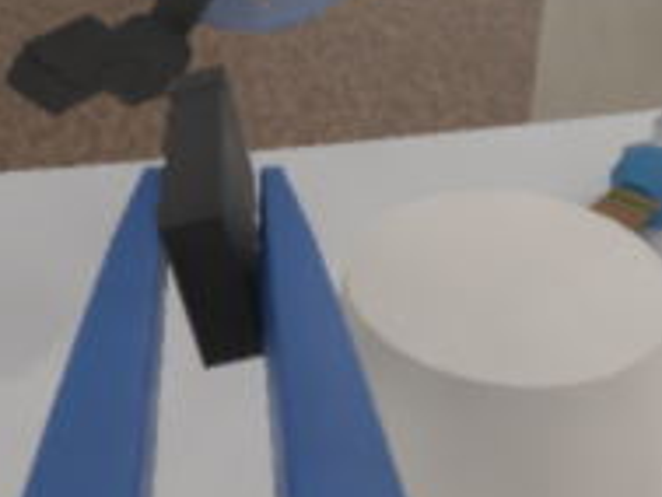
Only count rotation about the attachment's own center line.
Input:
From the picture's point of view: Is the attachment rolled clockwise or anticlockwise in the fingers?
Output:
Anticlockwise
